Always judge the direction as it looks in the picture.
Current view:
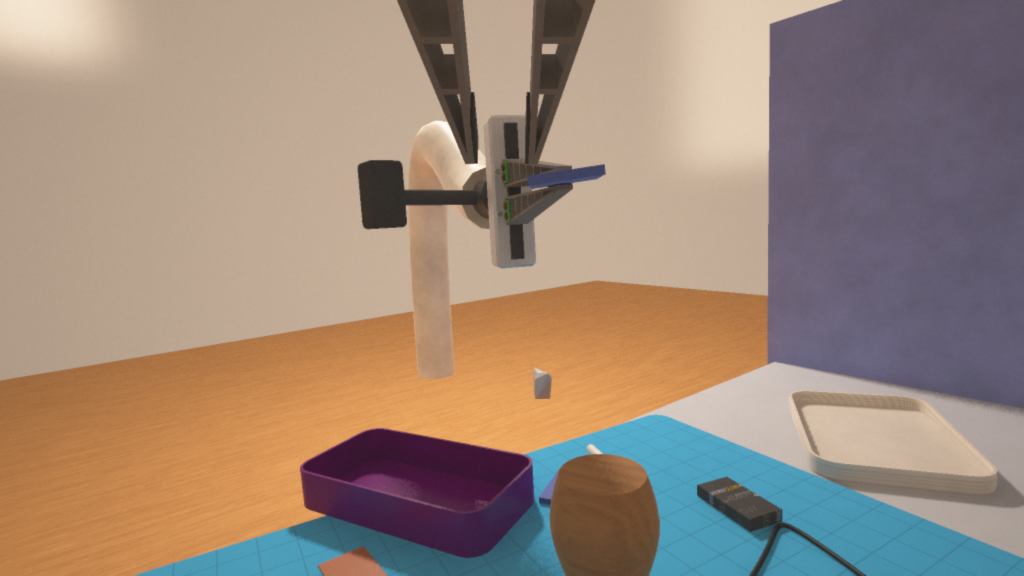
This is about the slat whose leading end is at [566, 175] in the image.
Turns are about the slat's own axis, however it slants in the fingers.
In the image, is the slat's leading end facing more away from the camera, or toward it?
toward

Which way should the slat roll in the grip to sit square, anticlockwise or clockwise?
clockwise
